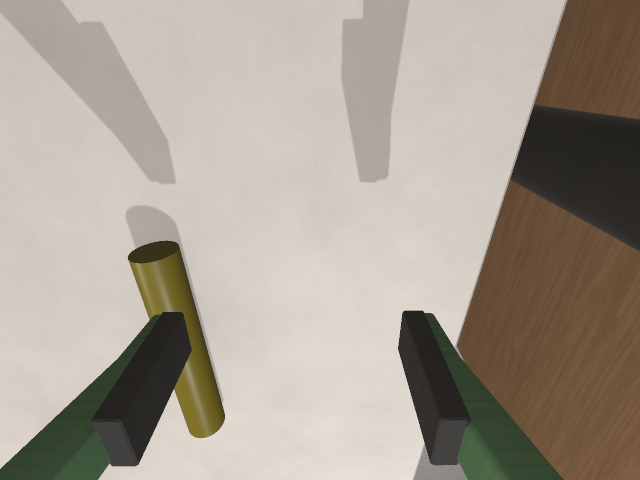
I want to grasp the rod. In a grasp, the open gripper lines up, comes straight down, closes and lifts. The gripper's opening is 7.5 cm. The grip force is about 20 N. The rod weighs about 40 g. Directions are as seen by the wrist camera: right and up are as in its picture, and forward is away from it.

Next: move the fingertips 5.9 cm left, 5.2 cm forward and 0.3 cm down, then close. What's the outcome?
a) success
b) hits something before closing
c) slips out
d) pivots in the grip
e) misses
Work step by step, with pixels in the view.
Open fingertips: (111, 309) and (259, 308)
Their height above the table: 0.9 cm
Way in: clear.
The fingers overlap it by 1.3 cm from their tips.
Width at the pads: 2.1 cm
Once gripped, the pads press on it head-on.
Weight: about 40 g
Center of mass: (184, 348), 2.5 cm horizontally from the middle of where it's gripped
The pads can hold that.
Answer: a

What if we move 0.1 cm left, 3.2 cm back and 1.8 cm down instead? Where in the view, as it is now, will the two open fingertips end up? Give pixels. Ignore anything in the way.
(136, 436) and (425, 434)

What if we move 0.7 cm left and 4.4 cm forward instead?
(209, 306) and (364, 306)

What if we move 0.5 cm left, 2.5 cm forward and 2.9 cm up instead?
(198, 249) and (373, 248)

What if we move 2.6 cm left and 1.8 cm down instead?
(113, 383) and (324, 382)

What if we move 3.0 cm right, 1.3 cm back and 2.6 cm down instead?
(267, 424) and (505, 422)

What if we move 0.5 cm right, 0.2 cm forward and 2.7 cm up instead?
(203, 254) and (412, 252)

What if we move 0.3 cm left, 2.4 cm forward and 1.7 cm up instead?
(203, 277) and (379, 276)

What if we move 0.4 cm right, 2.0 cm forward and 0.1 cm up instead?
(217, 315) and (397, 314)
